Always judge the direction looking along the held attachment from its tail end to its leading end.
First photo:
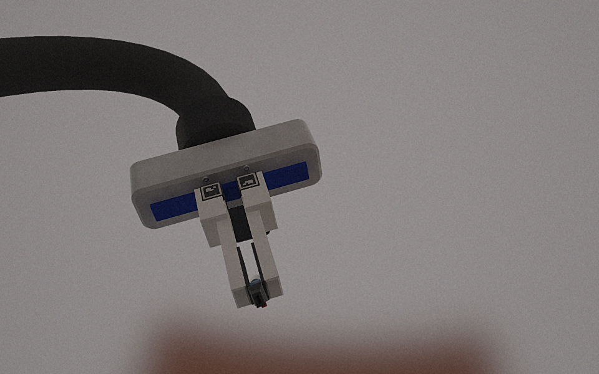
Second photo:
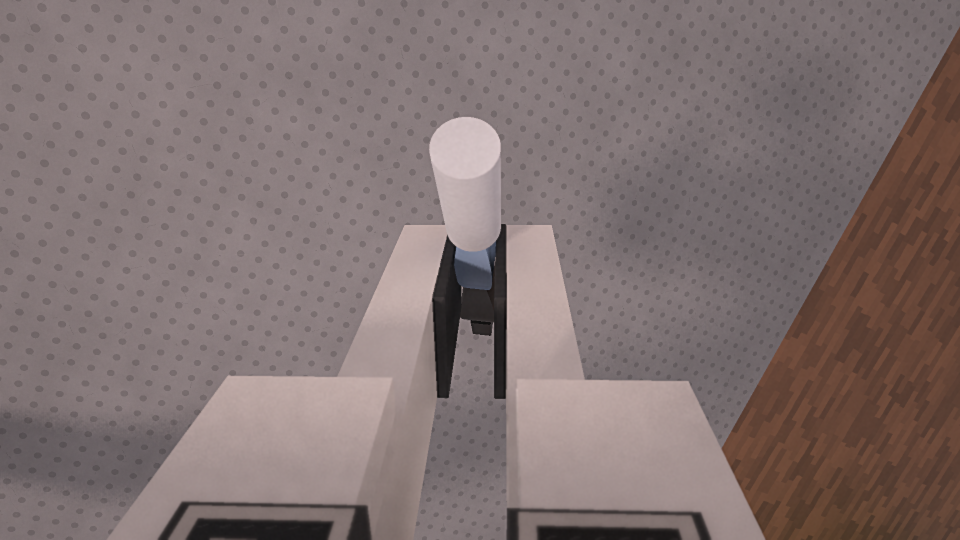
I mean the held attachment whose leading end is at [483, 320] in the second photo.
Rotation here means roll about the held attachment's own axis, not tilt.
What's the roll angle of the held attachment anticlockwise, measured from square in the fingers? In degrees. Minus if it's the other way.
-6
